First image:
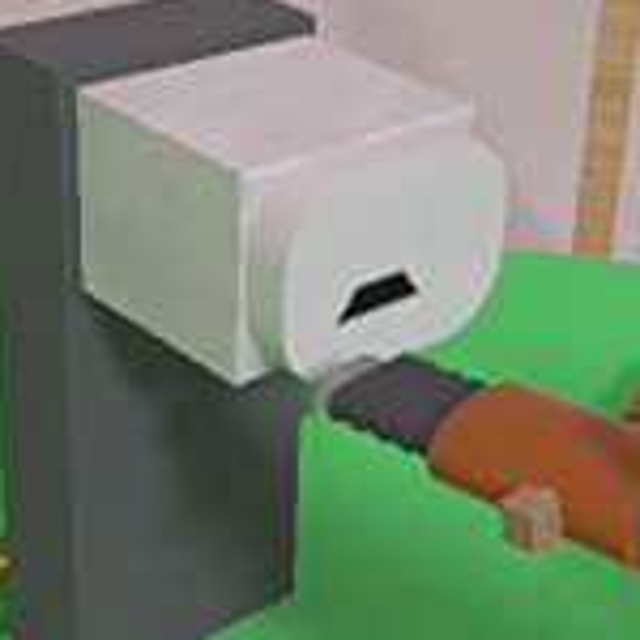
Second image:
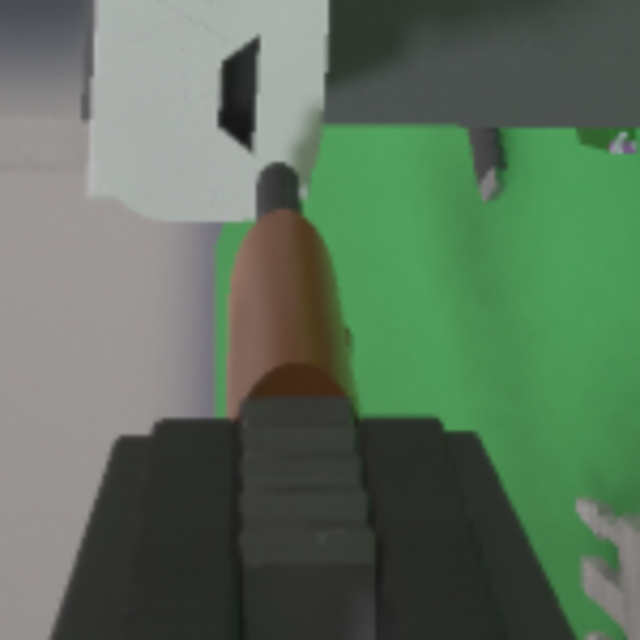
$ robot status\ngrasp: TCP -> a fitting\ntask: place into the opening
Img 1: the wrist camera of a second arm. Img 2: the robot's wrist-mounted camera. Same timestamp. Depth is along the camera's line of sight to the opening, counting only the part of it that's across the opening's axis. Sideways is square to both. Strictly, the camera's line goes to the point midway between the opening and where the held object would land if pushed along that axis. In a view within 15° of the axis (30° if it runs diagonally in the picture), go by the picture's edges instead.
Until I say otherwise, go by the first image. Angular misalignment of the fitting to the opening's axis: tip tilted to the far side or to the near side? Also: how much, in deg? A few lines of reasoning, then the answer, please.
If it were straight, the fitting would be seen about 51° from end-on
It's seen about 49° from end-on
Its tail end leans 51 - 49 = 2° to the near side, so its tip points to the far side
So: far side, 2 degrees

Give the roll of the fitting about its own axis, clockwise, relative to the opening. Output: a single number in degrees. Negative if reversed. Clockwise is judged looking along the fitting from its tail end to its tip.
-3

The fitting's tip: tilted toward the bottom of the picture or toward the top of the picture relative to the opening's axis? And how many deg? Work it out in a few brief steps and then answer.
Tip at [345, 374]
30 mm back along its center line: [509, 442]
If it were straight, that would be at [503, 467]
The difference has a component of 24.6 px toward the top of the picture
At about 7.87 px/mm, that's 24.6 / 7.87 = 3.1 mm
Its tail end leans asin(3.1 / 30) = 6° that way, so its tip points toward the bottom of the picture
So: down, 6 degrees

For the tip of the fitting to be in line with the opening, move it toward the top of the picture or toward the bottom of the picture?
up

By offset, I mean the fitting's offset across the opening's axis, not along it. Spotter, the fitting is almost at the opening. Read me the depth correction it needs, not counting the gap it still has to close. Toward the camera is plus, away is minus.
-7.3 mm

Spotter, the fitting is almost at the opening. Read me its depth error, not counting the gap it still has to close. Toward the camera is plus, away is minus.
+7.3 mm
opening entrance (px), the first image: [379, 293]
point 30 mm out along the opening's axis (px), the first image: [532, 375]
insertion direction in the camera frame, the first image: [-0.72, -0.37, 0.59]
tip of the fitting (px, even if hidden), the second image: [277, 211]
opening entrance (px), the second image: [238, 94]
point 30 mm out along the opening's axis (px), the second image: [264, 181]
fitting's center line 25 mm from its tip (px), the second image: [283, 302]
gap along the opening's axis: 7.7 mm
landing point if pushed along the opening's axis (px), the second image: [269, 187]
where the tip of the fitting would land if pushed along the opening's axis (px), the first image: [308, 352]

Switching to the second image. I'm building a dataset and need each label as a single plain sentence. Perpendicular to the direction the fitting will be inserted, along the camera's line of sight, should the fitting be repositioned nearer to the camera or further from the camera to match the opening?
It should be repositioned nearer to the camera.

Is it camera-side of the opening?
No.
